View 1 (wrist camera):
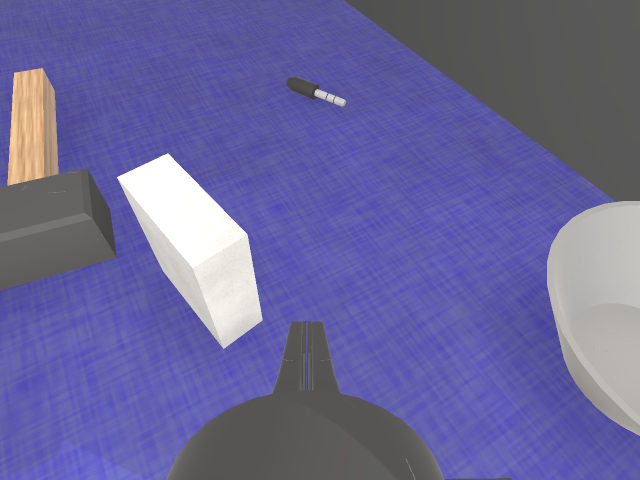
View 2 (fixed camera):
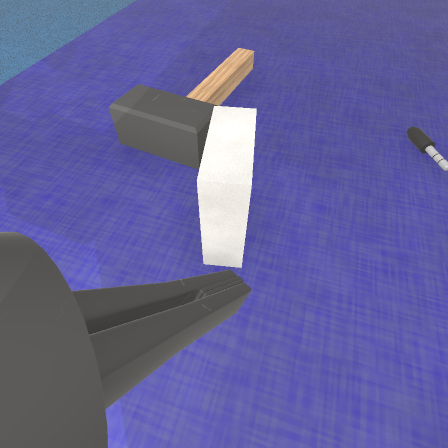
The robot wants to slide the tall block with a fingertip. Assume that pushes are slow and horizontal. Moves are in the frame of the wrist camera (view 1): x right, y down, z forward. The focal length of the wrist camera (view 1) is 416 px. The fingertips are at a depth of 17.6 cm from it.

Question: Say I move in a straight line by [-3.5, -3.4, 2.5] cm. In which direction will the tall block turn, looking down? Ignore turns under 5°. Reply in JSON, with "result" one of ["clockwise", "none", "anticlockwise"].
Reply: {"result": "anticlockwise"}

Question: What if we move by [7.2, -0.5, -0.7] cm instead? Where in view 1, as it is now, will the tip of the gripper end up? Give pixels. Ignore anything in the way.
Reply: [482, 329]

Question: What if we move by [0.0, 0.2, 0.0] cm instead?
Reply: [306, 343]

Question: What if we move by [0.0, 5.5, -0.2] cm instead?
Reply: [306, 469]

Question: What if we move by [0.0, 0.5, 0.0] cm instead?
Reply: [306, 349]

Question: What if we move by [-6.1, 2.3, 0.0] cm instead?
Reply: [161, 391]

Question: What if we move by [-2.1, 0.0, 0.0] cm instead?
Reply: [256, 337]

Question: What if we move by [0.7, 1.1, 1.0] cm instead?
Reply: [322, 357]
